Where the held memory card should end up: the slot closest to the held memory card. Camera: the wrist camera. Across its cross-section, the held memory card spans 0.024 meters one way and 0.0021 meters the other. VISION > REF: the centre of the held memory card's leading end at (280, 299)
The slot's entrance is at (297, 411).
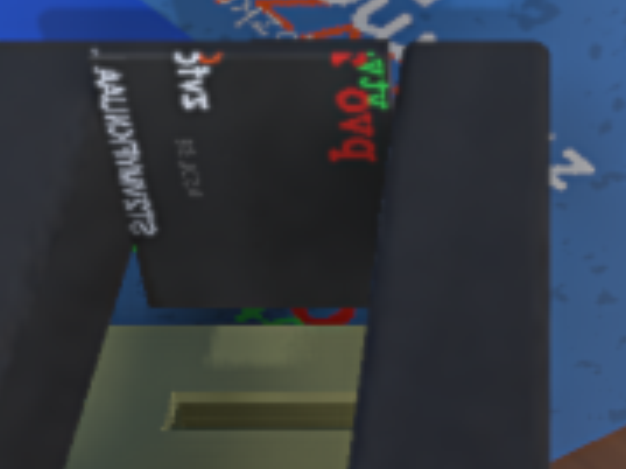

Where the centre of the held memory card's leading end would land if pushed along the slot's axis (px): (298, 409)
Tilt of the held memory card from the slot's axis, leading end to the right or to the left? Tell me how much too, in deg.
0 degrees
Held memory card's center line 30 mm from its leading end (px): (242, 64)
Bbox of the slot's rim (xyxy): [169, 398, 423, 425]
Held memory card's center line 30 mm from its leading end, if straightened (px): (244, 64)
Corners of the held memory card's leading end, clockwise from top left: (154, 289), (410, 288), (408, 309), (148, 309)
